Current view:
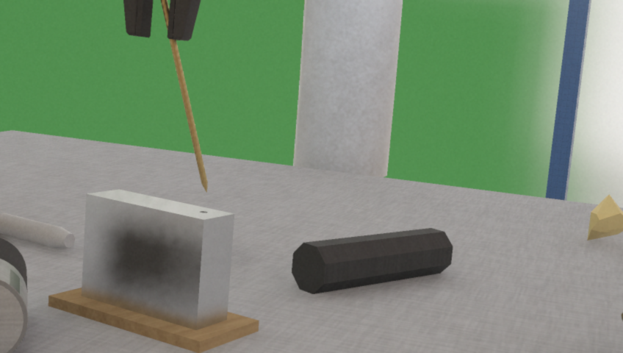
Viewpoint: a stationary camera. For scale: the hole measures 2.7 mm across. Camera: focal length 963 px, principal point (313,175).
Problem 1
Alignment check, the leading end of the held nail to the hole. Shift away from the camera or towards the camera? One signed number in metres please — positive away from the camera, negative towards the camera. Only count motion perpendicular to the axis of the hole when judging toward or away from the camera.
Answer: -0.0020

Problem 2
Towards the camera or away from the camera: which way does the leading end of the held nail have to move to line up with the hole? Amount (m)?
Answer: Towards, 0.0020 m

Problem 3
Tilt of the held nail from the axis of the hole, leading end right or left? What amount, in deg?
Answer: Right, 16 degrees

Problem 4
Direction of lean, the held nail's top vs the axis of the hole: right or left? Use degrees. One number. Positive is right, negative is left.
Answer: -16

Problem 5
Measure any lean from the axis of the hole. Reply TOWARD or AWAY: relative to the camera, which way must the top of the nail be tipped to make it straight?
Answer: TOWARD

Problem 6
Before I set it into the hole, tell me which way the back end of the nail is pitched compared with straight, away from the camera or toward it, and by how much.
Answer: Away from the camera by 5°
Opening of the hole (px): (203,212)
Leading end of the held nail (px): (206,192)
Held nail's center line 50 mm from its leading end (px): (172,39)
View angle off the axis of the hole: 79 degrees
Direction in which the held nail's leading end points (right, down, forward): [0.21, 0.97, 0.09]
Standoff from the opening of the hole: 0.0062 m
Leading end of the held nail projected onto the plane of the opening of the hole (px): (205,210)
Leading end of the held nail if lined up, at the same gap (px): (204,193)
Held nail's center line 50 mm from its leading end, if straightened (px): (217,36)
